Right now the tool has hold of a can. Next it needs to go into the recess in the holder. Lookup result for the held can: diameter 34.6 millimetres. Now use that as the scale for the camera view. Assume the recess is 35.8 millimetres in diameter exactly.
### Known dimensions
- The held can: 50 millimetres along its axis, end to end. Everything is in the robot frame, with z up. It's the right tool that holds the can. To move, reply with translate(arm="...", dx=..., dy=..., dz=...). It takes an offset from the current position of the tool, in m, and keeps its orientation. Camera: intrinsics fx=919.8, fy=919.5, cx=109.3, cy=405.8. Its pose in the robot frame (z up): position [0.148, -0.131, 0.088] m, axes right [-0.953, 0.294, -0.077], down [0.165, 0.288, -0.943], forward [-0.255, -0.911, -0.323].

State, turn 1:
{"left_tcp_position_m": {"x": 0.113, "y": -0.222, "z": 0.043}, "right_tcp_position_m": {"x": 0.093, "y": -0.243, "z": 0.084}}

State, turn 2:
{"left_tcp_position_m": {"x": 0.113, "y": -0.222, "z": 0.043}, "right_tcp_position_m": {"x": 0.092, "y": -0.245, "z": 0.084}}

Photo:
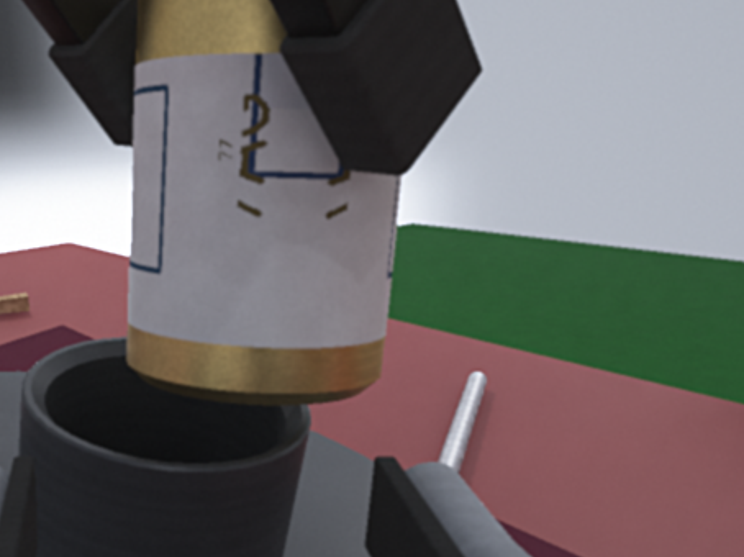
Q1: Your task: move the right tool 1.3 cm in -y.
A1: translate(arm="right", dx=0.000, dy=-0.013, dz=0.000)

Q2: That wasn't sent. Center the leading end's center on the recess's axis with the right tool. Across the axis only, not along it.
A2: translate(arm="right", dx=0.008, dy=-0.009, dz=0.003)

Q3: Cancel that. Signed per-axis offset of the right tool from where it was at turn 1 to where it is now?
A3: {"x": -0.001, "y": -0.002, "z": 0.000}
